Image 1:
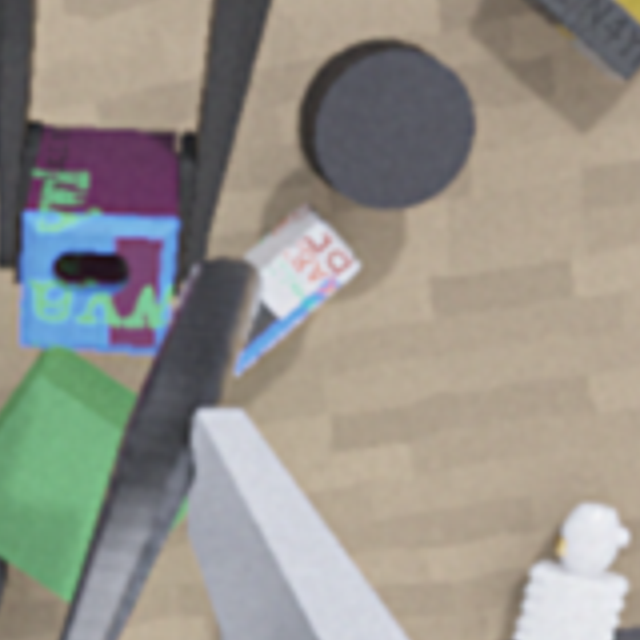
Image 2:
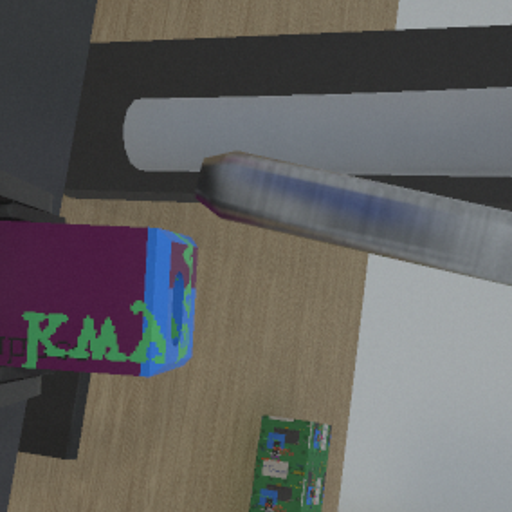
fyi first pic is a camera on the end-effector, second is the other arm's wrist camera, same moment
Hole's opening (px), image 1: (90, 272)
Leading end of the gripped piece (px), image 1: (232, 268)
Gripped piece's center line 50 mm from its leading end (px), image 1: (155, 465)
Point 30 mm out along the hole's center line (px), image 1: (79, 367)
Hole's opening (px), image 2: (177, 309)
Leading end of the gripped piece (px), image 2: (200, 178)
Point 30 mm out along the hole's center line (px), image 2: (397, 322)
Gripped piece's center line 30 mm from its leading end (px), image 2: (421, 228)
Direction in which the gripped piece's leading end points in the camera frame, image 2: [-0.97, -0.23, 0.10]
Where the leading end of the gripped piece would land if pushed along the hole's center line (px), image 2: (179, 177)
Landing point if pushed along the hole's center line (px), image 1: (231, 259)

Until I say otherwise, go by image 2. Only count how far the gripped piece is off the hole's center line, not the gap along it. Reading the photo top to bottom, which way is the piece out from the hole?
Toward the top

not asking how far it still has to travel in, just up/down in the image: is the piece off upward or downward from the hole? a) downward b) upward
b

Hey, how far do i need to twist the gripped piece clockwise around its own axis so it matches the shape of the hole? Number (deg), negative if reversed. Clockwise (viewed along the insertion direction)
0.0

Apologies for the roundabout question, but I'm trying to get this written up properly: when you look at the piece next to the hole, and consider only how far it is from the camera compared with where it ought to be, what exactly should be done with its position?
Move it farther from the camera

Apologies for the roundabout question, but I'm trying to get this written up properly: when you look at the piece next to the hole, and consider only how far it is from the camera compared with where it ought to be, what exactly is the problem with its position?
It's too close to the camera

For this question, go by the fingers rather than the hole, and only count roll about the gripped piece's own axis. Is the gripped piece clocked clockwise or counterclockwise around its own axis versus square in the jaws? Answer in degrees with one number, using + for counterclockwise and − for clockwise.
0.0

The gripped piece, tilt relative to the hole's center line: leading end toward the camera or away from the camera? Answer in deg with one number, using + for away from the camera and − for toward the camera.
-3.4

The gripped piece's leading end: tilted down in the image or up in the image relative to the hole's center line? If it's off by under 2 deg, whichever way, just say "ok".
Up

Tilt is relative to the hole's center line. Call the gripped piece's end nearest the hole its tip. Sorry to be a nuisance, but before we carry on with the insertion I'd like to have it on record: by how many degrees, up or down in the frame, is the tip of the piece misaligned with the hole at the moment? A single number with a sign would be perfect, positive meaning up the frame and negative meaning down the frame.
+10.3°
